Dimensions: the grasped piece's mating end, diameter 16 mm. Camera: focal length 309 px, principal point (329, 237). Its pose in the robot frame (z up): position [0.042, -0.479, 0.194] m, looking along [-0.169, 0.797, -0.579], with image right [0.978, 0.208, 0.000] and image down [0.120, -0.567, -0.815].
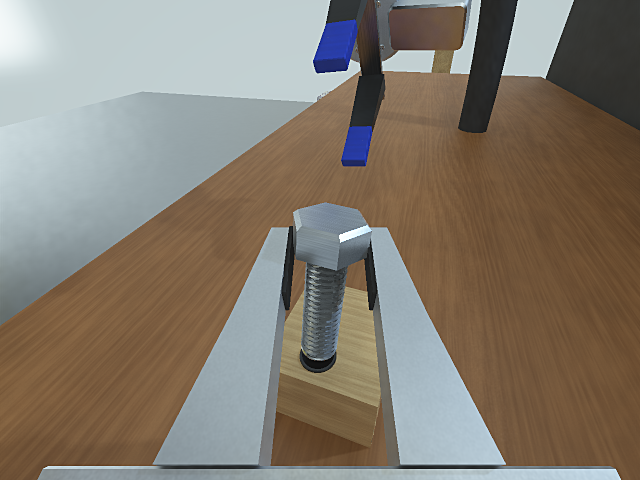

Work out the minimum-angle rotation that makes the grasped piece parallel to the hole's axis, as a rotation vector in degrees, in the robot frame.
[7, -4, 0]
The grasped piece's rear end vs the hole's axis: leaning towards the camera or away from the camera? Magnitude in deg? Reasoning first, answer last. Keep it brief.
If it were straight, the grasped piece would be seen about 35° from end-on
It's seen about 41° from end-on
Its rear end leans 41 - 35 = 6° away from the camera, so its lower end points towards the camera
Answer: Away, 6 degrees
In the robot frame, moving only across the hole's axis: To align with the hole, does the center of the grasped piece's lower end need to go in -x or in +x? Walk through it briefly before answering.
Move right ≈ -0.4 mm, along [0.96, 0.26, 0.00]
Move away from the camera ≈ 15.9 mm, along [-0.26, 0.96, 0.00]
x: -0.4 × 0.96 + 15.9 × -0.26 = -4.5 mm
Answer: -x
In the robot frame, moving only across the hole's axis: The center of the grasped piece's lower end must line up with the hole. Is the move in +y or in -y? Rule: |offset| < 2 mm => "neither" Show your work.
Move right ≈ -0.4 mm, along [0.96, 0.26, 0.00]
Move away from the camera ≈ 15.9 mm, along [-0.26, 0.96, 0.00]
y: -0.4 × 0.26 + 15.9 × 0.96 = 15.2 mm
Answer: +y
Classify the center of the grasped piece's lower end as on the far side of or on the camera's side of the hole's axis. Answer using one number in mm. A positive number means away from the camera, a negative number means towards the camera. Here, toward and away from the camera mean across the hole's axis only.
-15.9
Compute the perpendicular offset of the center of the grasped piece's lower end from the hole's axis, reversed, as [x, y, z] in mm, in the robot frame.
[-4.6, 15.2, 0.0]
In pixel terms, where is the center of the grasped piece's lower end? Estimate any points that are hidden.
(318, 347)
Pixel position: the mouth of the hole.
(318, 354)
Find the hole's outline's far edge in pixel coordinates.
(317, 340)
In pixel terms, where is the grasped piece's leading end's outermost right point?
(335, 347)
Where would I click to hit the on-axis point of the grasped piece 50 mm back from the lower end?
(328, 250)
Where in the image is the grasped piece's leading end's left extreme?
(302, 346)
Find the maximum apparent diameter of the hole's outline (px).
32 px
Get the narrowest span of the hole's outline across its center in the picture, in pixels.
28 px
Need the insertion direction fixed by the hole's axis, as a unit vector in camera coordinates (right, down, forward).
[0.00, 0.82, 0.58]
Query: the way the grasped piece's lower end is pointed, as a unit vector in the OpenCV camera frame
[-0.09, 0.87, 0.49]
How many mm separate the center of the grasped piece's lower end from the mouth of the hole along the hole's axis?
28.9 mm
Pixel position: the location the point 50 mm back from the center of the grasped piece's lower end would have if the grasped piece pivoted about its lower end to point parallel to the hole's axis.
(315, 259)
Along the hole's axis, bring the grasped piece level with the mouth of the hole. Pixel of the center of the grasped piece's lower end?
(319, 382)
